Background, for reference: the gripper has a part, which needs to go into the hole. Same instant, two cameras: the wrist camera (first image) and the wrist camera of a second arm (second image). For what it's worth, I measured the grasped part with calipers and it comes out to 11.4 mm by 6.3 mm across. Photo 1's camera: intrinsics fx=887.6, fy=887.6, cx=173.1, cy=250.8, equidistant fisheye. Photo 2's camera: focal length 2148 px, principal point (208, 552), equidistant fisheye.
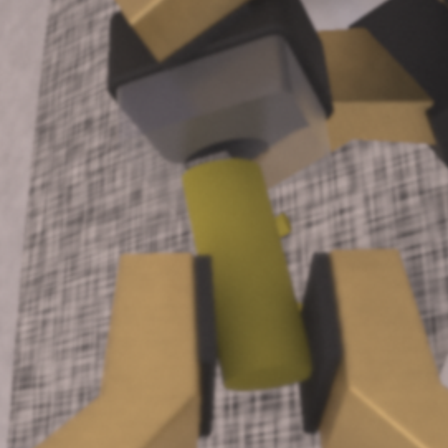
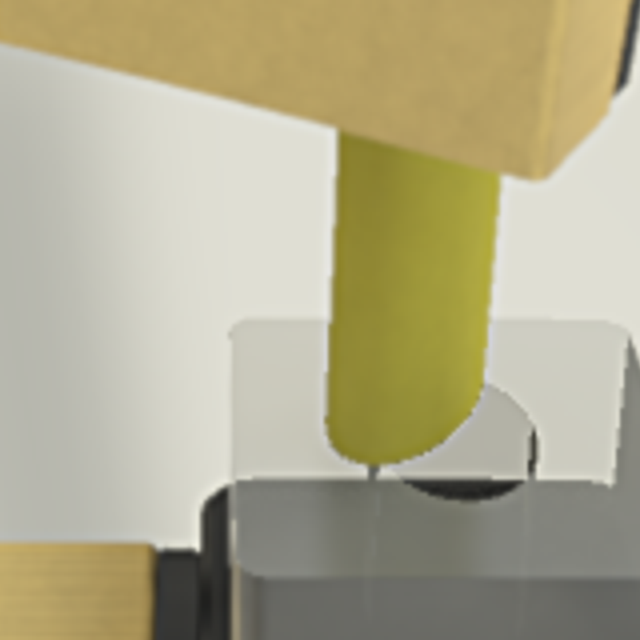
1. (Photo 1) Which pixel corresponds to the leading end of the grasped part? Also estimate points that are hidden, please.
(221, 174)
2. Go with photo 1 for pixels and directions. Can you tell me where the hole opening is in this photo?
(227, 157)
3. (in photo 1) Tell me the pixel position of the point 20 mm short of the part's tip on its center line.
(250, 295)
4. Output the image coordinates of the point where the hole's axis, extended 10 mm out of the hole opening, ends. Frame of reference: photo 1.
(231, 218)
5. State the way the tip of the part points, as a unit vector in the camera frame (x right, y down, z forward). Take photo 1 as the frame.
[-0.15, -0.82, 0.55]
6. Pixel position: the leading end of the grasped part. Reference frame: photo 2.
(406, 396)
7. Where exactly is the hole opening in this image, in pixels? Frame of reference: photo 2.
(453, 433)
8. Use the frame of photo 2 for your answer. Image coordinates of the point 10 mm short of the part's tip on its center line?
(418, 207)
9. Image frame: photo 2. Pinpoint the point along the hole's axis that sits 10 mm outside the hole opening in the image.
(465, 228)
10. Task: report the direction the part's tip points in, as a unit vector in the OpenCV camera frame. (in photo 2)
[0.00, 0.78, 0.63]
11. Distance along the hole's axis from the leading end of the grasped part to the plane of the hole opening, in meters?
0.0009 m
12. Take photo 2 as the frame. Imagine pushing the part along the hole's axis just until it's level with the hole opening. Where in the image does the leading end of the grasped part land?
(405, 414)
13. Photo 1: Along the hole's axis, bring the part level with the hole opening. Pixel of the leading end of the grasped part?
(221, 168)
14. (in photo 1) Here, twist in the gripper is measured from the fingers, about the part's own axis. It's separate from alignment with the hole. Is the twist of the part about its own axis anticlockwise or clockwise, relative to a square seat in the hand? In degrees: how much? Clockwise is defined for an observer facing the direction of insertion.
1° clockwise
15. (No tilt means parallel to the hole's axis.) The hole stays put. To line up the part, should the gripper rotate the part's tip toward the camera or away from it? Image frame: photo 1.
Rotate the tip 3° toward the camera.
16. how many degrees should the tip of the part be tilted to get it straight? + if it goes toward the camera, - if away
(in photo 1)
+3°
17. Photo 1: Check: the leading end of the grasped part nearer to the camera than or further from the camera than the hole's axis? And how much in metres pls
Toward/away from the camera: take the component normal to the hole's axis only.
0.0026 m further
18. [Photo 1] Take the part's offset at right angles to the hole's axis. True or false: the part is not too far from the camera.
False
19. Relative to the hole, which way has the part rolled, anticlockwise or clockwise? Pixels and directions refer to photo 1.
Clockwise
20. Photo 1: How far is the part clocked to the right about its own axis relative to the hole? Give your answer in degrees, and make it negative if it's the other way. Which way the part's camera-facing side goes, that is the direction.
27
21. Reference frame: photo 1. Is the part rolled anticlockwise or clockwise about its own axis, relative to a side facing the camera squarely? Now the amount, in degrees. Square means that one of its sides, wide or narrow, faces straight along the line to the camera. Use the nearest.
12° clockwise
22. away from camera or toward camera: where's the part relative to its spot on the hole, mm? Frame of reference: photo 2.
away from camera, 1.5 mm
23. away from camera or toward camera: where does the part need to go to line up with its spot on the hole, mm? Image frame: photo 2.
toward camera, 1.5 mm
